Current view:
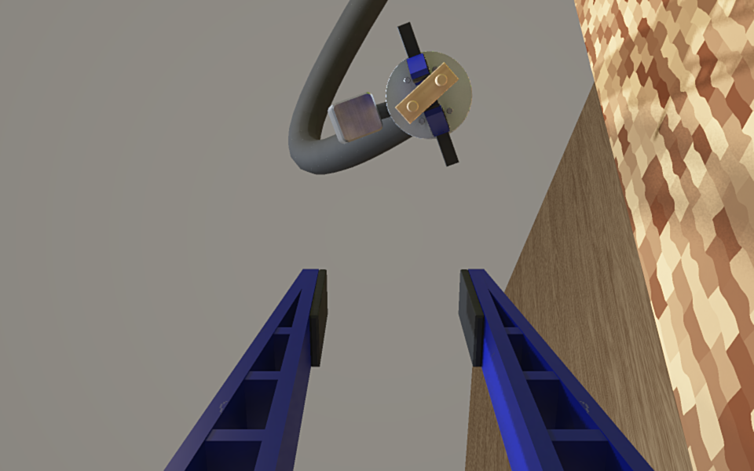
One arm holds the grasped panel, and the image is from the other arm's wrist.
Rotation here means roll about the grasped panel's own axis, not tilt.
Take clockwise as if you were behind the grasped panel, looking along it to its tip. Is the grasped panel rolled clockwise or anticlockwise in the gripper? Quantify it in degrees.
clockwise, 22.0 degrees

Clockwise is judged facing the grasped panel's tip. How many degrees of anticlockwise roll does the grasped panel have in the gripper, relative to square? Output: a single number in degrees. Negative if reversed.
22.0

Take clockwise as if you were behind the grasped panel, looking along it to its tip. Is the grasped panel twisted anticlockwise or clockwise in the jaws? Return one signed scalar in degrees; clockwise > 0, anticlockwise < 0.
22.0

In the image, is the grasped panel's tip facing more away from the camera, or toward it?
toward

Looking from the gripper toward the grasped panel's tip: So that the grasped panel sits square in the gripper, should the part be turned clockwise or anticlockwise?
anticlockwise
